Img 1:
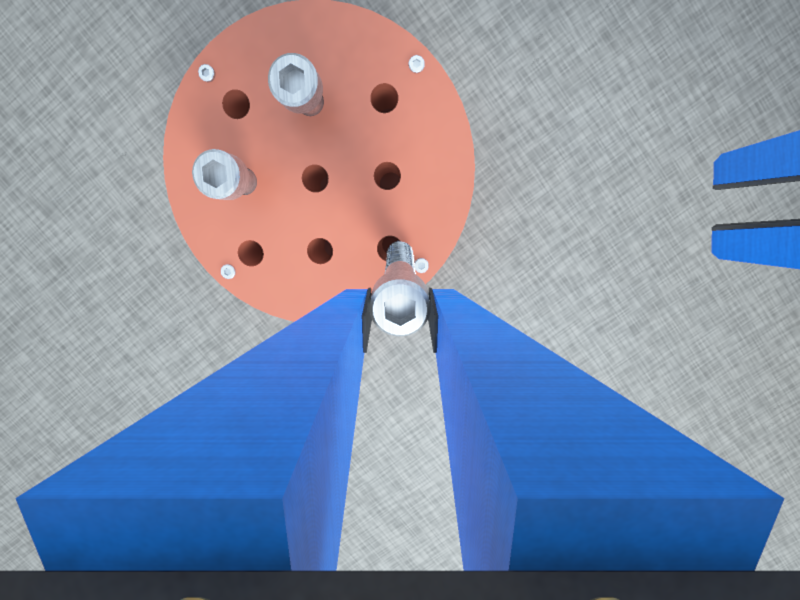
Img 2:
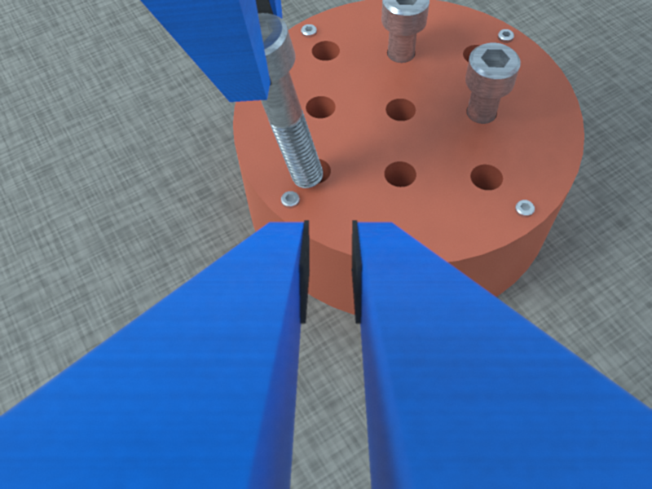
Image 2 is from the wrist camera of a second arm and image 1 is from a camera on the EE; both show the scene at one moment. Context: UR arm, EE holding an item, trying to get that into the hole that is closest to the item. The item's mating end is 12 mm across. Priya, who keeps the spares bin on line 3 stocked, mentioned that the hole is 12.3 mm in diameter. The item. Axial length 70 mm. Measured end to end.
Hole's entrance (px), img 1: (390, 248)
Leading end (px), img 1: (400, 253)
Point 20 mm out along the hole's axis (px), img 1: (388, 251)
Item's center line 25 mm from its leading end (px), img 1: (400, 268)
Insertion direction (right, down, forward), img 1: [0.02, -0.18, 0.98]
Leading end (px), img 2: (308, 176)
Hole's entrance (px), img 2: (314, 171)
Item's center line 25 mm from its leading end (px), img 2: (292, 133)
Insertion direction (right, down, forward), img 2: [0.02, 0.52, 0.85]
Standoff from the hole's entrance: 2.8 mm
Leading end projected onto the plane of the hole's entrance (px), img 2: (308, 180)
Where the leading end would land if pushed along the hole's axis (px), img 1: (400, 253)
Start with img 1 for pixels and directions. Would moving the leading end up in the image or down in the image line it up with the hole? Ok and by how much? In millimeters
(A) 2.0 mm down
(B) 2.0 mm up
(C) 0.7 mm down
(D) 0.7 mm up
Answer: B
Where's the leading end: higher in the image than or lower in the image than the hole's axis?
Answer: Lower
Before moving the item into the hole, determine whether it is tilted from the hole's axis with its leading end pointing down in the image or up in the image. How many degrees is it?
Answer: 9.7° up
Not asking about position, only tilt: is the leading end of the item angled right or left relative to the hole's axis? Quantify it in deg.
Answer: 1.0° left
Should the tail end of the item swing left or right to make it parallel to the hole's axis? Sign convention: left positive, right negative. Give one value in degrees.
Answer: +1.0
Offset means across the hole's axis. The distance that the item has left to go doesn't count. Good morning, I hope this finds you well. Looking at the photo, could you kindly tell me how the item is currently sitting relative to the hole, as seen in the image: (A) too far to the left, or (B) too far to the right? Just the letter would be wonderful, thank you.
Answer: B
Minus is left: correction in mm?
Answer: -4.7 mm
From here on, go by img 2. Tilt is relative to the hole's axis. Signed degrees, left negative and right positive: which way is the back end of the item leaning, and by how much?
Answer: -9.7°
